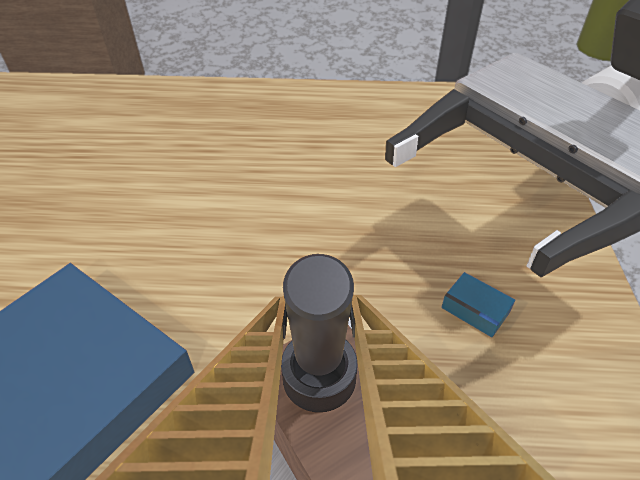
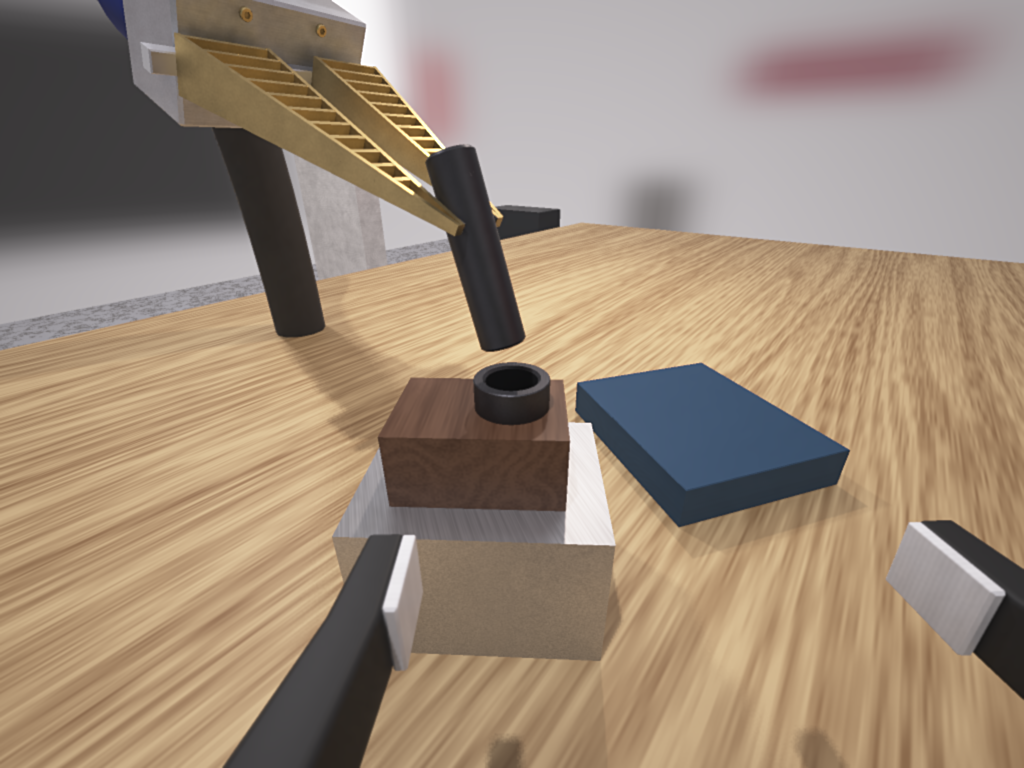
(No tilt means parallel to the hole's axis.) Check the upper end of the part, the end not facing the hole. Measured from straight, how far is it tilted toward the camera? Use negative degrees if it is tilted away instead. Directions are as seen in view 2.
-10.4°

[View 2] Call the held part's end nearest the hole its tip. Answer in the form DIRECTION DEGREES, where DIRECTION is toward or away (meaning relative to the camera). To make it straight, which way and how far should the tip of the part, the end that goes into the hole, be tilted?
away 10.4

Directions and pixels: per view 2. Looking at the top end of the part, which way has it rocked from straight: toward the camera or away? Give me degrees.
Away from the camera, 10.4°

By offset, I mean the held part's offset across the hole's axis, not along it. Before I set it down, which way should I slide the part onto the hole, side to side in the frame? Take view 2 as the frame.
Right

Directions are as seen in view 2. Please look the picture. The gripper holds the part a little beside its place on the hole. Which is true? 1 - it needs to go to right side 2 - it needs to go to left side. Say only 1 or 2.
1

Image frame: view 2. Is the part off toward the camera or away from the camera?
away from the camera

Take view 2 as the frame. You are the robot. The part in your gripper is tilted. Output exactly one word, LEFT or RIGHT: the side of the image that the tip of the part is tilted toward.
RIGHT

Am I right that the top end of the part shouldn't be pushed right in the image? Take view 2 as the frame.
No

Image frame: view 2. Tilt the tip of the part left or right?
Left
